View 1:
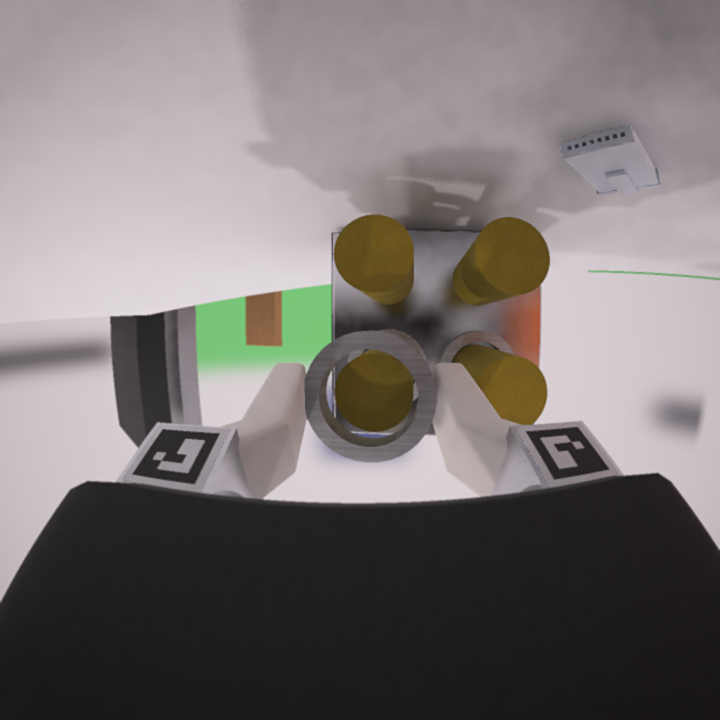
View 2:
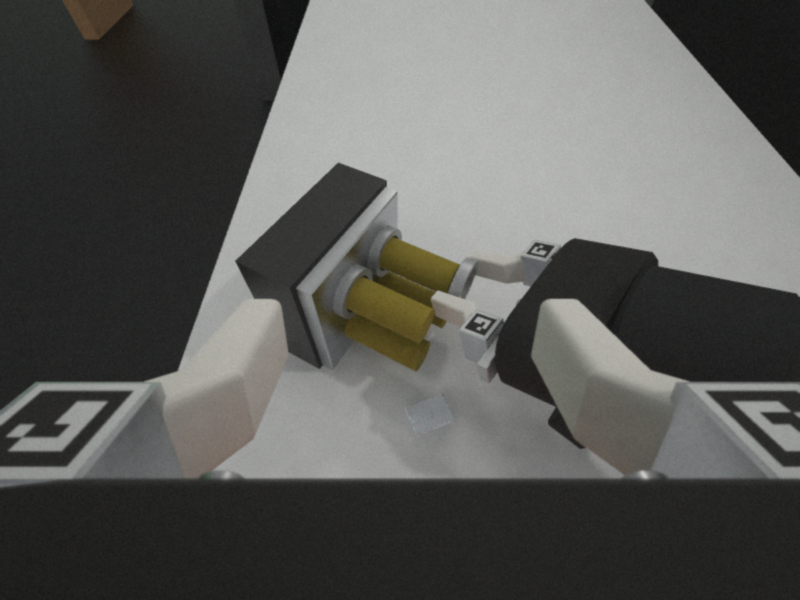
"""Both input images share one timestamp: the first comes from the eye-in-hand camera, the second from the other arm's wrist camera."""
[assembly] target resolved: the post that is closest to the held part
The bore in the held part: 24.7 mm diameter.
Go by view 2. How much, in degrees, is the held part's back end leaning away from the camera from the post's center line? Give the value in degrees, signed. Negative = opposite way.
0
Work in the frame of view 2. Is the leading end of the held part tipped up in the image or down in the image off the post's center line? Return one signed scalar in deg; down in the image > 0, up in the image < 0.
0
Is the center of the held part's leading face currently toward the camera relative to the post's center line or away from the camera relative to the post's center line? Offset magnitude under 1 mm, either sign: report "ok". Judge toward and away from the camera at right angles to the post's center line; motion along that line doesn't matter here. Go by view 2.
ok
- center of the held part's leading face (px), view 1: (371, 393)
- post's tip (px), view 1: (373, 393)
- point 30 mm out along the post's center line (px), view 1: (353, 427)
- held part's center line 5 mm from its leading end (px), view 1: (368, 397)
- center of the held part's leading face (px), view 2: (456, 282)
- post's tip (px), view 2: (454, 281)
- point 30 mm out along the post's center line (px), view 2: (499, 300)
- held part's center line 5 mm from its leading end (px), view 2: (464, 285)
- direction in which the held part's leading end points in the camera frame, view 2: [-0.87, -0.40, 0.28]
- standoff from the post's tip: 1.7 mm
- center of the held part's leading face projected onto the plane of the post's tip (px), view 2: (454, 281)
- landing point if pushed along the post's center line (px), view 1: (372, 392)
